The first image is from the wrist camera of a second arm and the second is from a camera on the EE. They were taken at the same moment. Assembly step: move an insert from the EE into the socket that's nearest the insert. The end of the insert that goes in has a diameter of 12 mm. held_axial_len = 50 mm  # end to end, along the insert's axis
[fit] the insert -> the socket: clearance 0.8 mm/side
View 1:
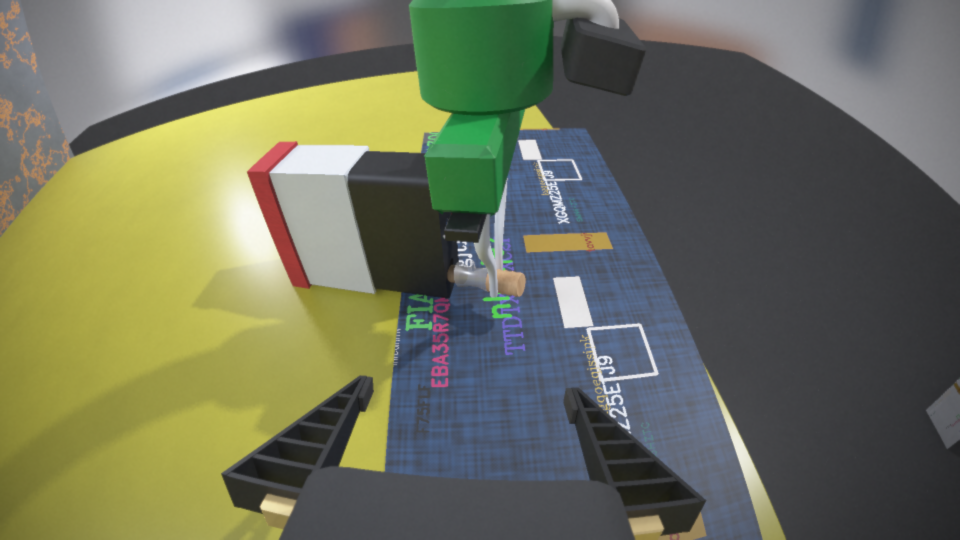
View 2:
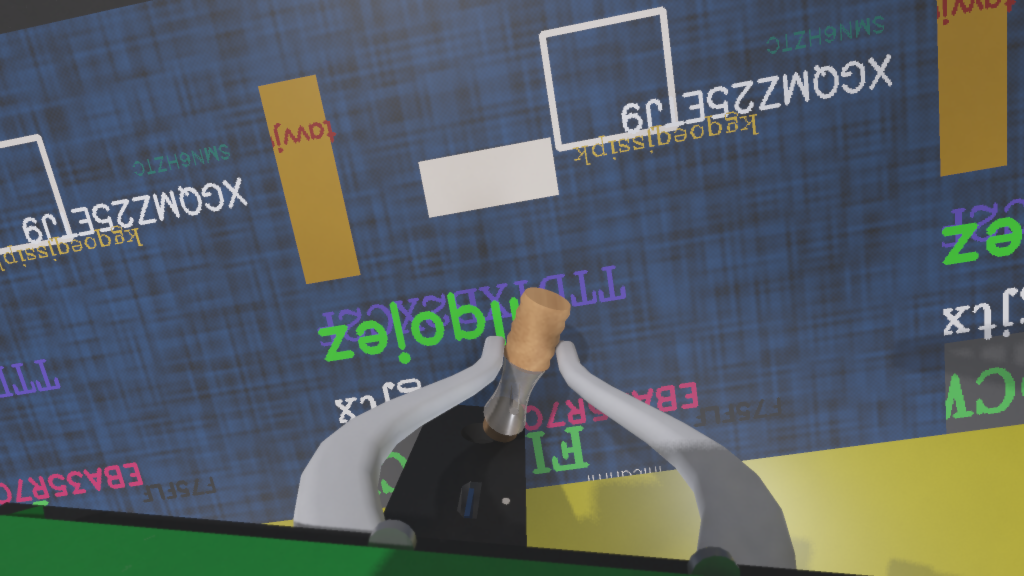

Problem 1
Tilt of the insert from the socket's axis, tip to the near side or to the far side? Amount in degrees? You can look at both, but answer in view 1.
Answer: 17 deg to the far side

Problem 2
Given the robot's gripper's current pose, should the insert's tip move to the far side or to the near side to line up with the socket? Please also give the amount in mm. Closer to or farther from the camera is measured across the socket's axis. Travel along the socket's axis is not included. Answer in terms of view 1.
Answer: 5 mm to the far side

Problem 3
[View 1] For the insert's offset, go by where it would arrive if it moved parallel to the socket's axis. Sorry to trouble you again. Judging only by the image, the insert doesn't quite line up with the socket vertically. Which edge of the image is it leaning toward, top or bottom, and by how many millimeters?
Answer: Bottom, 4 mm

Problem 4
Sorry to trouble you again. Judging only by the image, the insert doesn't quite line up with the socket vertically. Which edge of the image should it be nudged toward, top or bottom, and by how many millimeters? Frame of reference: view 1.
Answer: Top, 4 mm

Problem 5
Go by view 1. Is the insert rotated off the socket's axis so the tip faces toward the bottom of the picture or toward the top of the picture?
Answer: Up
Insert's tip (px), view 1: [451, 273]
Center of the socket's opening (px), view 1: [451, 267]
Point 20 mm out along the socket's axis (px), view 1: [479, 270]
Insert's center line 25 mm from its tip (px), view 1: [484, 278]
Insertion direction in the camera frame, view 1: [-0.98, -0.11, 0.15]
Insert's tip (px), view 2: [499, 429]
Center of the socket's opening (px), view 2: [481, 432]
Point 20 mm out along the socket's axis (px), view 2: [484, 377]
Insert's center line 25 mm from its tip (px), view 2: [521, 368]
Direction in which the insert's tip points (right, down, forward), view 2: [-0.29, 0.90, 0.34]
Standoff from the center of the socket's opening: 2 mm
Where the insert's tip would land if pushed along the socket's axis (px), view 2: [499, 435]
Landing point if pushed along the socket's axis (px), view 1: [449, 272]

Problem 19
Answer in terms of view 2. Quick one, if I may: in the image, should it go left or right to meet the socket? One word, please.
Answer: left
